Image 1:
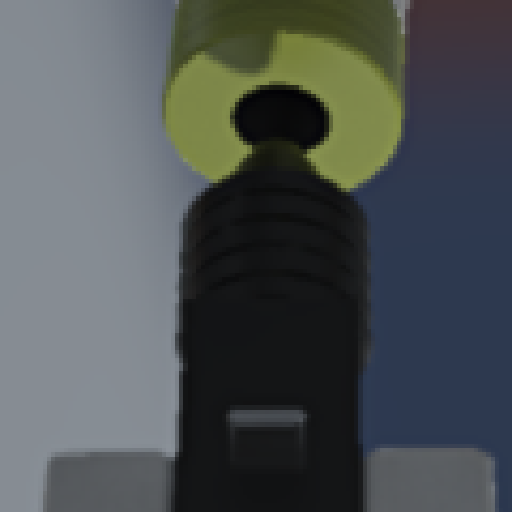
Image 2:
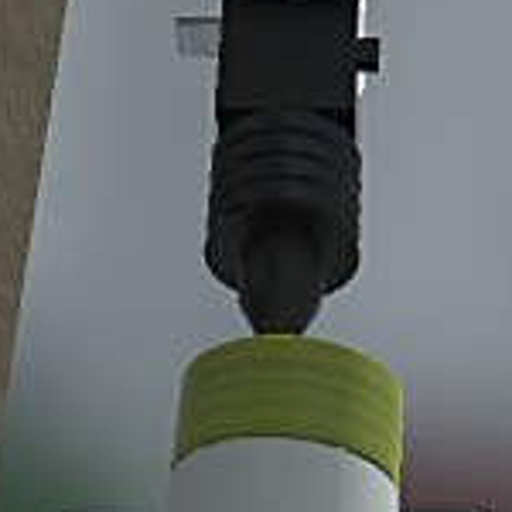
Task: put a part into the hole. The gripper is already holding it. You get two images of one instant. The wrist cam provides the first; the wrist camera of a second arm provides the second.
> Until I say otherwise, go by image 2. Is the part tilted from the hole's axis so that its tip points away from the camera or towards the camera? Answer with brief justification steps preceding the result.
Tip at (278, 332)
30 mm back along its center line: (289, 106)
If it were straight, that would be at (301, 96)
The difference has a component of 10.7 px away from the camera
At about 6.16 px/mm, that's 10.7 / 6.16 = 1.7 mm
Its rear end leans asin(1.7 / 30) = 3° that way, so its tip points towards the camera
Final answer: Towards
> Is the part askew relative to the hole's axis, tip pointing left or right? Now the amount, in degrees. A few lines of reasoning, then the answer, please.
Tip at (278, 332)
30 mm back along its center line: (289, 106)
If it were straight, that would be at (301, 96)
The difference has a component of 10.9 px left
At about 9.21 px/mm, that's 10.9 / 9.21 = 1.2 mm
Its rear end leans asin(1.2 / 30) = 2° that way, so its tip points right
Final answer: Right, 2 degrees
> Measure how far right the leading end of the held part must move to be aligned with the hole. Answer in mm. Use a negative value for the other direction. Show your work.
Tip at (278, 332), hole at (292, 392)
Gap along the axis ≈ 6.8 mm
Pushed straight in, it lands at (272, 391)
Its miss has a component of 20.2 px left
Scale that way ≈ 10.14 px/mm
Offset = 20.2 / 10.14 = 2.0 mm
Final answer: 2.0
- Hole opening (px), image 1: (281, 120)
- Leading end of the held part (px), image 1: (276, 159)
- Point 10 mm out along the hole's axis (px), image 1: (274, 201)
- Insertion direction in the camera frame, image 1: [0.05, -0.82, 0.57]
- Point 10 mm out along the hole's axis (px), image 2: (300, 306)
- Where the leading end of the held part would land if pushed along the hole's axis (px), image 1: (281, 104)
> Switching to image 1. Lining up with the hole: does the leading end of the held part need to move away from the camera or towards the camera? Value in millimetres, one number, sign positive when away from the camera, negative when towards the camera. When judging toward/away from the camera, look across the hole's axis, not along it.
2.0
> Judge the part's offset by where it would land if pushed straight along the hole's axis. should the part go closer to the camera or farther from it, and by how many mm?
farther from the camera, 2.0 mm
